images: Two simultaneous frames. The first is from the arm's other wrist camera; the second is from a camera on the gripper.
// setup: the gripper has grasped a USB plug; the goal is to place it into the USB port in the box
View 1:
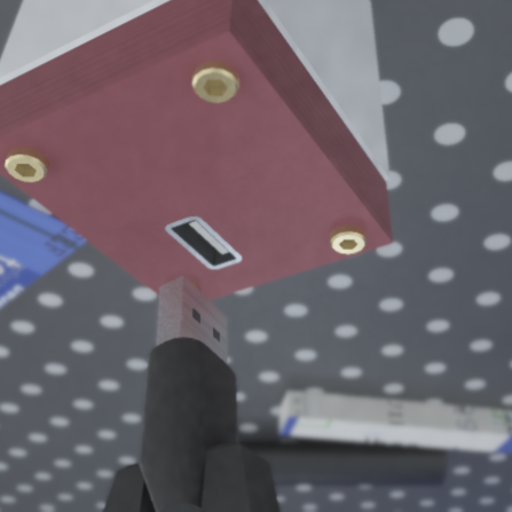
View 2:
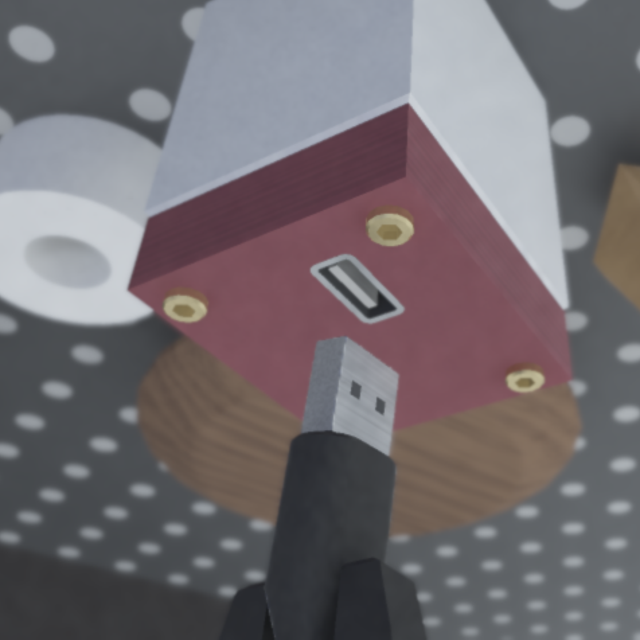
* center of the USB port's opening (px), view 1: (204, 243)
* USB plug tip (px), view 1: (194, 302)
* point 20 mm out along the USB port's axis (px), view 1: (194, 355)
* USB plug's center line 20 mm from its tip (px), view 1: (192, 415)
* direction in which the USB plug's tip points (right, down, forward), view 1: [-0.09, -0.64, 0.76]
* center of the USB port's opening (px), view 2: (358, 290)
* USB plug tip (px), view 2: (359, 357)
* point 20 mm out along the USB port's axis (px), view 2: (348, 424)
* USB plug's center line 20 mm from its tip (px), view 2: (335, 519)
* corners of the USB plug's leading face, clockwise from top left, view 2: (315, 339), (346, 334), (400, 373), (370, 377)
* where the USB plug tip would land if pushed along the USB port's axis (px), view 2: (364, 288)
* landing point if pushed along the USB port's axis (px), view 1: (200, 244)
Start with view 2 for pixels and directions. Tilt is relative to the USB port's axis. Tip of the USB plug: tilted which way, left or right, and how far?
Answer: 3.7° to the right
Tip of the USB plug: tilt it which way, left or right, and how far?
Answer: 3.7° to the left
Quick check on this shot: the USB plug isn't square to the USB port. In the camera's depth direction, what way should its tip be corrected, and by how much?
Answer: Away from the camera, 10.2°
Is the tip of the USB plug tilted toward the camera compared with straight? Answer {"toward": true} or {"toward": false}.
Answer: {"toward": true}
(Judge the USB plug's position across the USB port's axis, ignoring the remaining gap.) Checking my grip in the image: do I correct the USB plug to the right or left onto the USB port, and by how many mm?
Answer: Left, 0.7 mm
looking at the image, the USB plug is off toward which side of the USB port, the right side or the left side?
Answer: the right side
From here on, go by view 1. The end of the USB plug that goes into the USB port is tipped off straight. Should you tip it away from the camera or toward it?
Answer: toward
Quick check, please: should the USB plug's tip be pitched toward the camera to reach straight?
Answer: Yes
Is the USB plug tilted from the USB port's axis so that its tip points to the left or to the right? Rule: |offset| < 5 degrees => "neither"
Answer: neither
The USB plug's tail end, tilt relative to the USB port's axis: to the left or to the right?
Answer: right
